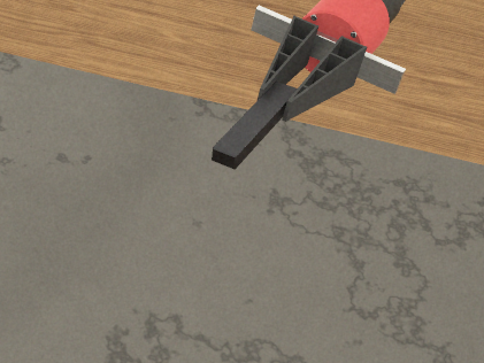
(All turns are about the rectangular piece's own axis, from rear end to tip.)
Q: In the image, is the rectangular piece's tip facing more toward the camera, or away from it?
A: Toward

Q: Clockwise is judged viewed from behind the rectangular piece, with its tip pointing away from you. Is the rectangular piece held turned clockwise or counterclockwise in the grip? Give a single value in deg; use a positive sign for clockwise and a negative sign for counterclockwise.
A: 6
